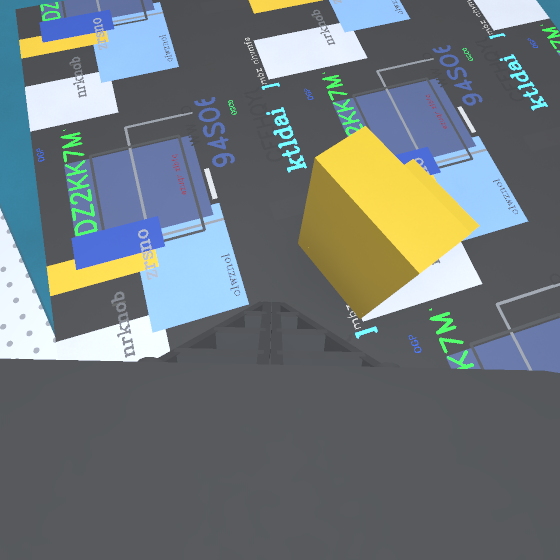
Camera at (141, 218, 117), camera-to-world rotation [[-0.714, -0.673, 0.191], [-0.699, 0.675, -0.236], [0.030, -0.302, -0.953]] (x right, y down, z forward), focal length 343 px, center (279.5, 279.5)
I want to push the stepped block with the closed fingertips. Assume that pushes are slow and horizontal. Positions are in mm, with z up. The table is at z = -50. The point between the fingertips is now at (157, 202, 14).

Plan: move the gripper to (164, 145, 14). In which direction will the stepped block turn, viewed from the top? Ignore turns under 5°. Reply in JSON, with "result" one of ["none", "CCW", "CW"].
{"result": "CW"}
